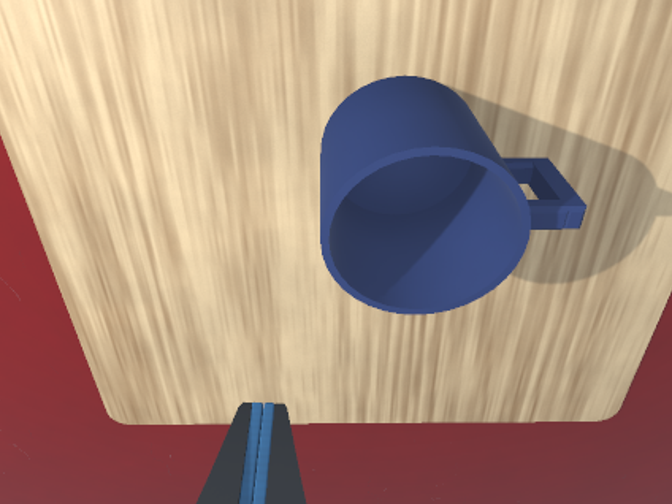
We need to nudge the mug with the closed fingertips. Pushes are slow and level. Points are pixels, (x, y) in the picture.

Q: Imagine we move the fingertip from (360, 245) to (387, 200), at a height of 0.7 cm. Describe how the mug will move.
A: It slides along with almost no turn.
